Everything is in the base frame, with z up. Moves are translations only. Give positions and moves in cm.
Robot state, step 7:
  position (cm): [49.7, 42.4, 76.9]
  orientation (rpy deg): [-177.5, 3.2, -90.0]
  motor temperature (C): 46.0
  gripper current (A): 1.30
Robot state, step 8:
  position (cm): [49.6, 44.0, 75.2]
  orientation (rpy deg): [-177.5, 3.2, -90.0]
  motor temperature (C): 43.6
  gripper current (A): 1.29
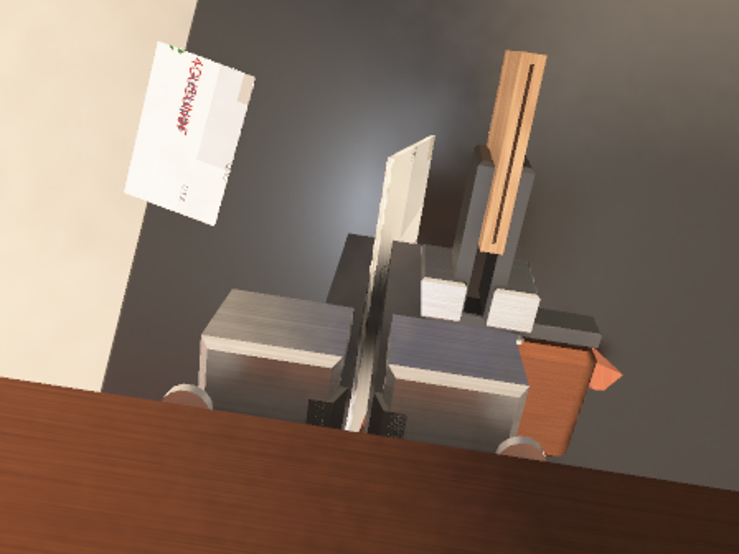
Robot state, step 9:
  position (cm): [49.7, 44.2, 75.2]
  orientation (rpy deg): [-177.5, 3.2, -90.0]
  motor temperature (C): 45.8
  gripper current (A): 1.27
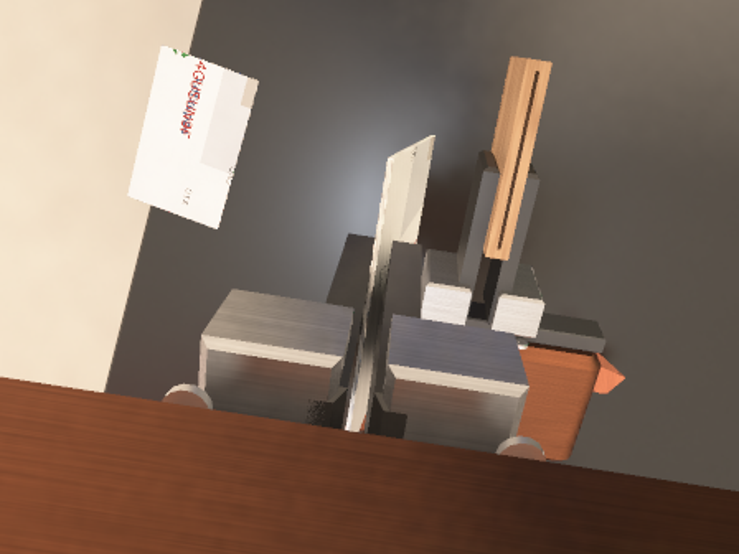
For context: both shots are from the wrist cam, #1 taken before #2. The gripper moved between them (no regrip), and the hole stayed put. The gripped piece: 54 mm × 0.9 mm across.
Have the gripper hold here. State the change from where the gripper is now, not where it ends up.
[0.0, 0.0, 0.0]

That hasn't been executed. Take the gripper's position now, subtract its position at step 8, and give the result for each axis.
[0.1, 0.2, 0.0]

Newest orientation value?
[-177.5, 3.2, -90.0]
